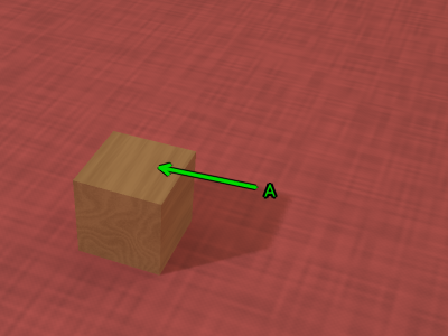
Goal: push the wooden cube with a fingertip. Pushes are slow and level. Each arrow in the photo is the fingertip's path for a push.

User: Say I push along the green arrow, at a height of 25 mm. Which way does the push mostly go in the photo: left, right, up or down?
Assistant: left

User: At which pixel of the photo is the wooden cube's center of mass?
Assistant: (136, 201)

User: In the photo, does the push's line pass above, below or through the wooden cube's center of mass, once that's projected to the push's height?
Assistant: Above it

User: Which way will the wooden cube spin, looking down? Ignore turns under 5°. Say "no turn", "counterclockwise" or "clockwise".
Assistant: counterclockwise
